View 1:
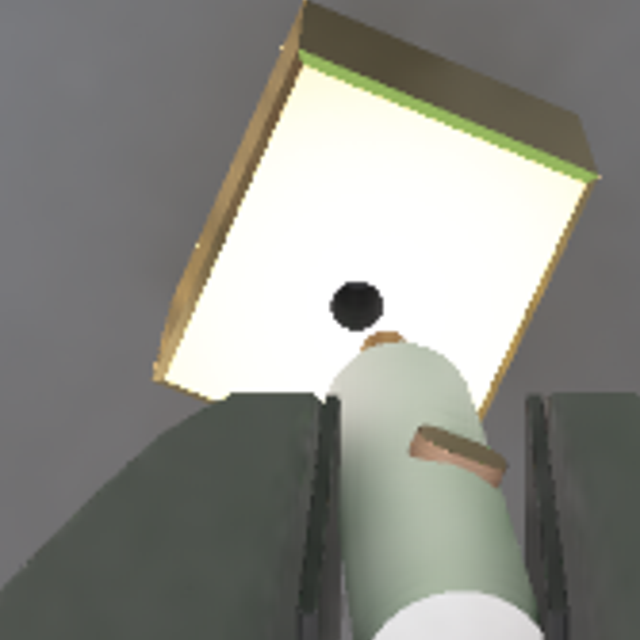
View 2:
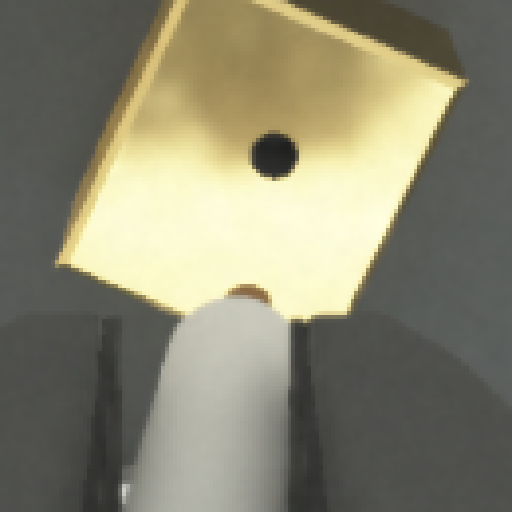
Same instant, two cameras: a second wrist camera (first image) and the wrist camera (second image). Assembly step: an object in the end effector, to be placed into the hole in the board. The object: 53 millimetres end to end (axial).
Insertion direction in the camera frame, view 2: [0.02, -0.25, 0.97]
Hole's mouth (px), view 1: [356, 305]
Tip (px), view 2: [247, 305]
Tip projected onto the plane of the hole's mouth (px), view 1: [383, 250]
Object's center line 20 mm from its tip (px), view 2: [227, 400]
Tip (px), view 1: [385, 354]
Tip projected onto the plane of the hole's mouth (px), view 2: [249, 207]
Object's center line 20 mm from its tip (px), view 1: [407, 454]
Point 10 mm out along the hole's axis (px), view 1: [356, 344]
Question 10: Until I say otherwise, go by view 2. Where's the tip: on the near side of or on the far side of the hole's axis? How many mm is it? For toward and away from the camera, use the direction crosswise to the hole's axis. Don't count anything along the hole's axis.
4.9 mm to the far side
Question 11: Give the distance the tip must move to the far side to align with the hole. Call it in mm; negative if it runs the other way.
-4.9
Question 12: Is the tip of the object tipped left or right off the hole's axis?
Right
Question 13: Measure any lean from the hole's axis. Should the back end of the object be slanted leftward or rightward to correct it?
It should be slanted rightward.
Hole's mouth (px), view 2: [274, 156]
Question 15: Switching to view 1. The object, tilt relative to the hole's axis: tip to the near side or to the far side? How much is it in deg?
0°
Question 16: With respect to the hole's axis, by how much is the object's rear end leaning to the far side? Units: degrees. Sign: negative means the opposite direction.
0
